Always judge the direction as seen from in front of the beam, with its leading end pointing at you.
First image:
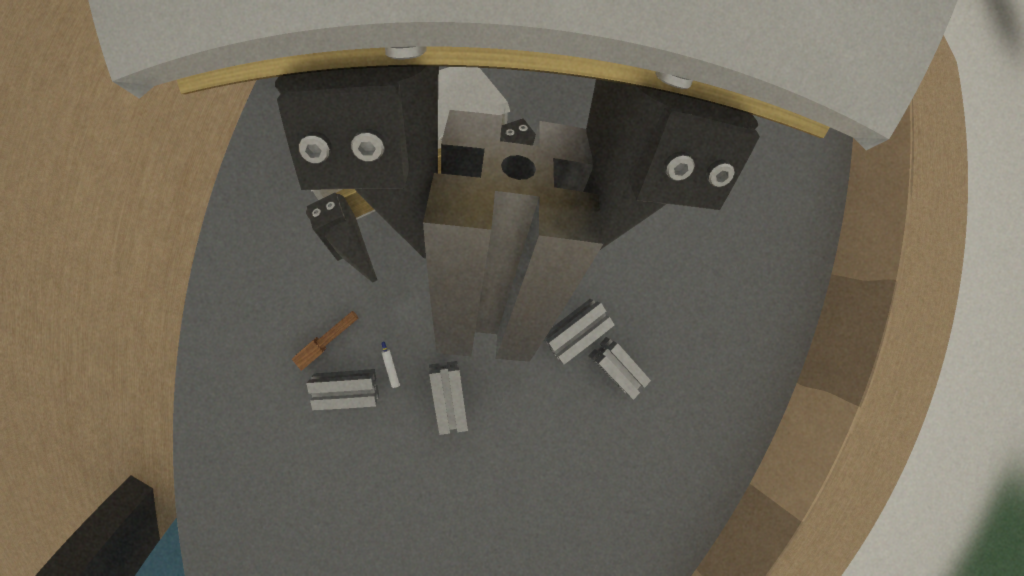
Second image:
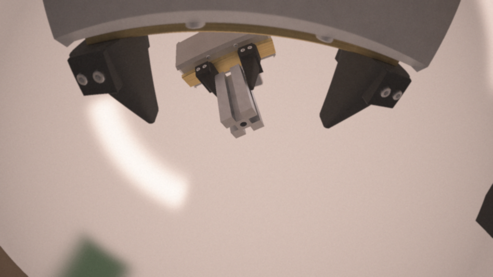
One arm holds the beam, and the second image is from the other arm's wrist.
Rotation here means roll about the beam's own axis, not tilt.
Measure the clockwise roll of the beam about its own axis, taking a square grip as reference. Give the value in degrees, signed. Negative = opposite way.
-5

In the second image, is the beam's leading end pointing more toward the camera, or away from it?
toward

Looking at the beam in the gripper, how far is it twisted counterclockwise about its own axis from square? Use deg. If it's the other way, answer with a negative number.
5
